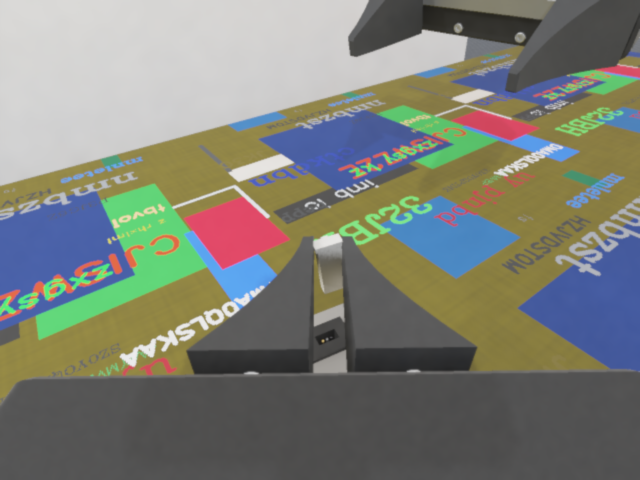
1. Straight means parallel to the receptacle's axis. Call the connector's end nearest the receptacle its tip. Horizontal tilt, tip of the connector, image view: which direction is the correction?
Left
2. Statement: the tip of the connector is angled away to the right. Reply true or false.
true
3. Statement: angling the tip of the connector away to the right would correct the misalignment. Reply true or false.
false
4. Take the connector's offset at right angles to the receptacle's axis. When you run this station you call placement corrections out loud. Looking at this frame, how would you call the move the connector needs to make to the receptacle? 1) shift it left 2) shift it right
1
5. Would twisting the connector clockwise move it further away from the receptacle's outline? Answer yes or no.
Yes
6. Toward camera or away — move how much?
1.8 mm toward the camera.
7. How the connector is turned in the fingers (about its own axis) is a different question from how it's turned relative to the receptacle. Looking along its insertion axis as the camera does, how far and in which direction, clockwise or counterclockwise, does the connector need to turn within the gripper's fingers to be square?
It needs to turn 19° clockwise in the fingers.
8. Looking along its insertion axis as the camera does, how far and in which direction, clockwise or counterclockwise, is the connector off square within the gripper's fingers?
It's 19° counterclockwise off square in the fingers.
